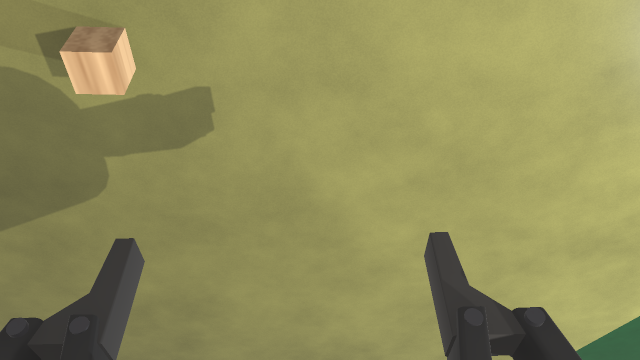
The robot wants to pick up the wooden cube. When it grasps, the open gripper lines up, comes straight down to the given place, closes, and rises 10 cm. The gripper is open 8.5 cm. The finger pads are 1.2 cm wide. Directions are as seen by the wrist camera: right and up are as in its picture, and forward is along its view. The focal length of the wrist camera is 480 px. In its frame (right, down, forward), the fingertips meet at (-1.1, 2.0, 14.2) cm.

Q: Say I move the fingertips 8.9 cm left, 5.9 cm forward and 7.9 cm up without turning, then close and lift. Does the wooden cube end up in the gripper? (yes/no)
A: yes

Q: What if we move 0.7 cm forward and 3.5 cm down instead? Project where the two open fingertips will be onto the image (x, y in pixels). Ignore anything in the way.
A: (148, 358) and (421, 352)

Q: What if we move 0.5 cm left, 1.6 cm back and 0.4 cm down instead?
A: (96, 273) and (420, 267)

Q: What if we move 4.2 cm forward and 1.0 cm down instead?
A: (180, 260) and (402, 255)
